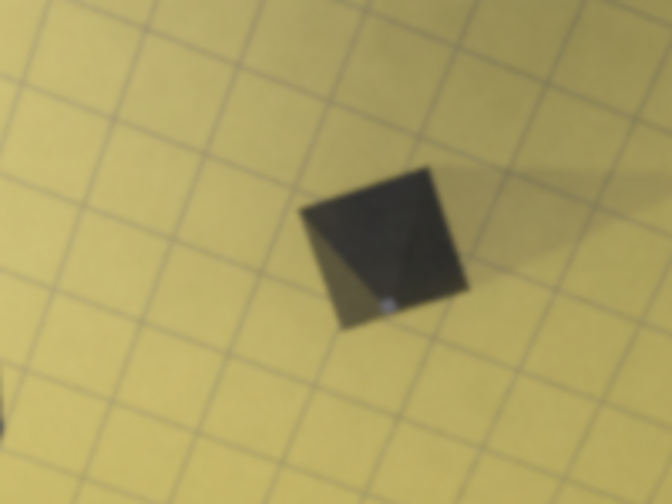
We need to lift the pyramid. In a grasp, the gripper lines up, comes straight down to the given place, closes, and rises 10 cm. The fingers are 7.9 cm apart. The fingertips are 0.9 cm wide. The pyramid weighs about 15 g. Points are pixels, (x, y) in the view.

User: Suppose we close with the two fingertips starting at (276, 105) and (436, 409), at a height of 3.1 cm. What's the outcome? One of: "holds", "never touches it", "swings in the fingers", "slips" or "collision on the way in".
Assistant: holds
